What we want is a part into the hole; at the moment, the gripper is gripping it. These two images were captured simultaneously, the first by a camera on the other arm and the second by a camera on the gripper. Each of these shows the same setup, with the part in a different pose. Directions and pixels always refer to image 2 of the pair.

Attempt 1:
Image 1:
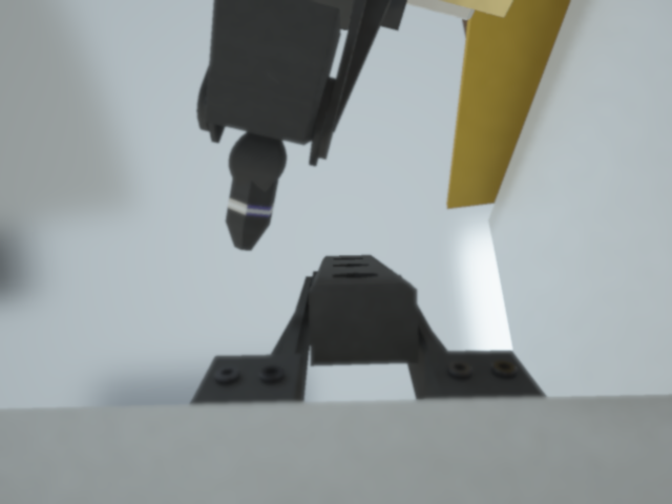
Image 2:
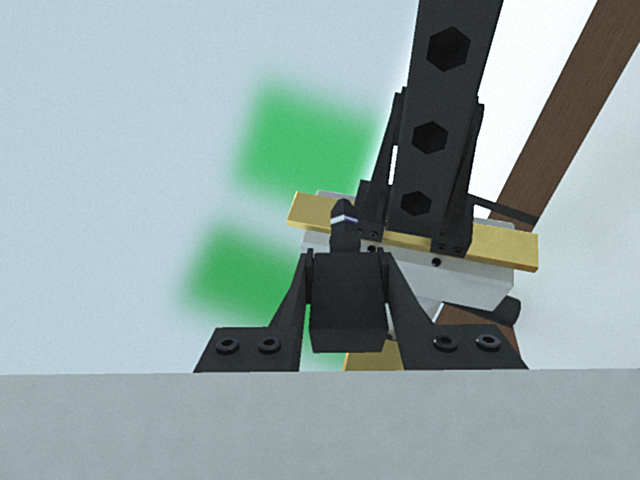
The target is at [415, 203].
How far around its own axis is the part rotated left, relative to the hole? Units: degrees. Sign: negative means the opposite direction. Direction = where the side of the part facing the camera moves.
0

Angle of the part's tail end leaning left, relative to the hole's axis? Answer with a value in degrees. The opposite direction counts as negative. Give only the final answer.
-16
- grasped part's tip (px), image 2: [343, 201]
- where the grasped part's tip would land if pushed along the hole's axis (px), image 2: [347, 190]

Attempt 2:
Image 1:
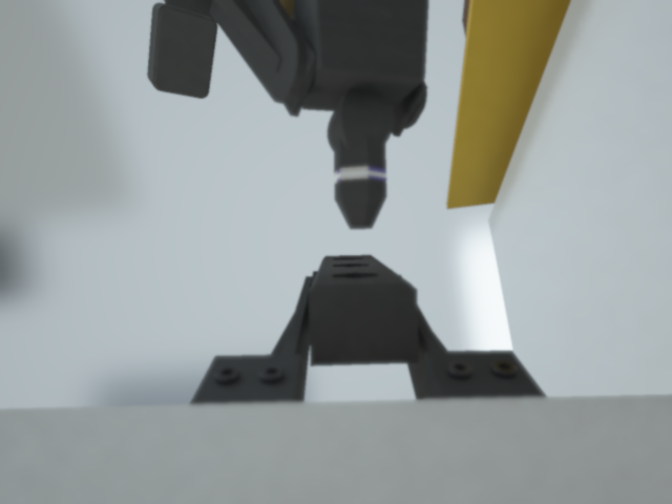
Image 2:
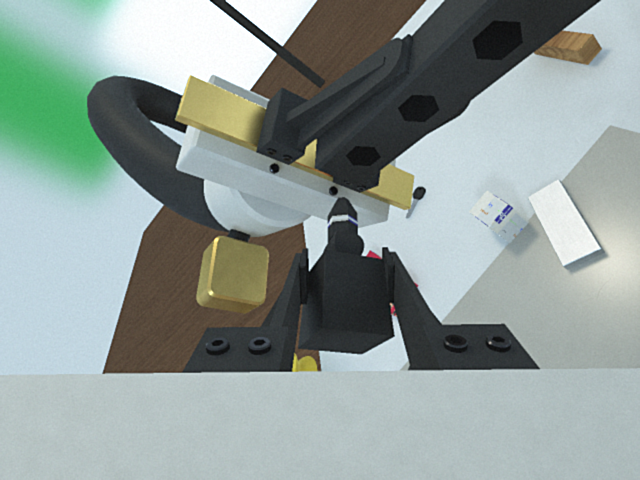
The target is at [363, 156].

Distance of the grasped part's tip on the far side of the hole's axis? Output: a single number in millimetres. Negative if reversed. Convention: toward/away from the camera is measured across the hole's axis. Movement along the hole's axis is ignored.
+13.3

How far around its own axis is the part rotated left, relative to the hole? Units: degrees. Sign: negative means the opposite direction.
+13

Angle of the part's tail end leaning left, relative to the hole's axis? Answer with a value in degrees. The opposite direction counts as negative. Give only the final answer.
-2
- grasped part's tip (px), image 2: [342, 200]
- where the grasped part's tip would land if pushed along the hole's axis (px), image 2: [342, 175]

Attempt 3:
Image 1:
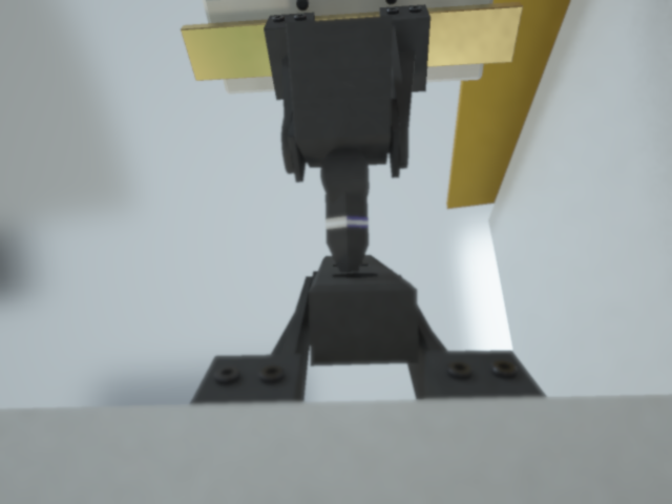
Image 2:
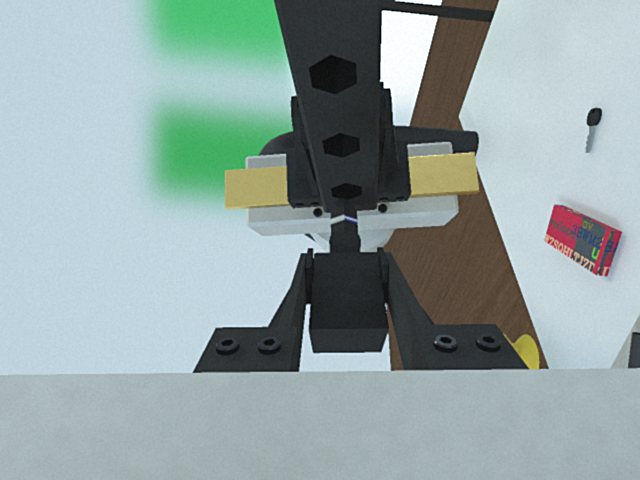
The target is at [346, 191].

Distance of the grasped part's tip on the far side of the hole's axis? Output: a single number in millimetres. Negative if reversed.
+5.3

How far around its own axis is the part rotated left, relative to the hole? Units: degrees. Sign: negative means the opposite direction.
-4

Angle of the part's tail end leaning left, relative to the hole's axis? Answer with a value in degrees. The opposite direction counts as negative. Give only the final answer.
+1
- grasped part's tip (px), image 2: [343, 201]
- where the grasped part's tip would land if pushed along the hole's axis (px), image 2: [343, 198]

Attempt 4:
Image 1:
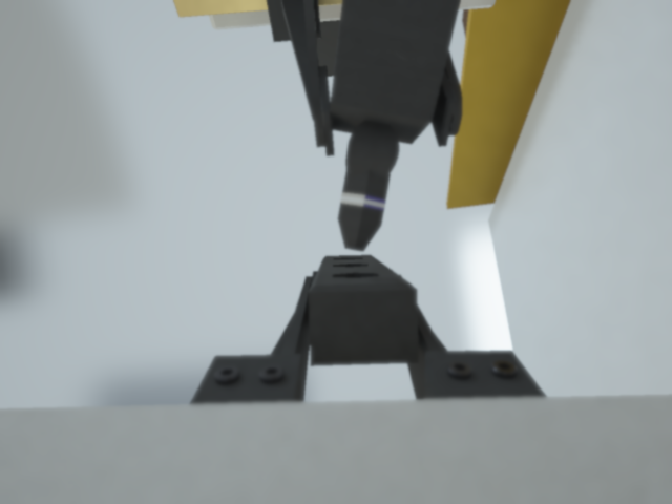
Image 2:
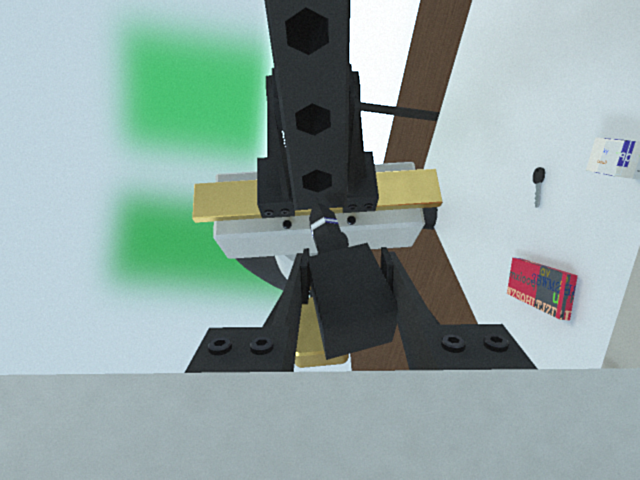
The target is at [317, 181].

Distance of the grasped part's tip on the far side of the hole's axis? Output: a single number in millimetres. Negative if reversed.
+8.1

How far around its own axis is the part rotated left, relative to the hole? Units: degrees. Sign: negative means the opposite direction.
0

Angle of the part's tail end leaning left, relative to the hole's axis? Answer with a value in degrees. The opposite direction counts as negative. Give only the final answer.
-11
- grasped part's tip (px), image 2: [317, 207]
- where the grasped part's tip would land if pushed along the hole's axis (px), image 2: [316, 194]
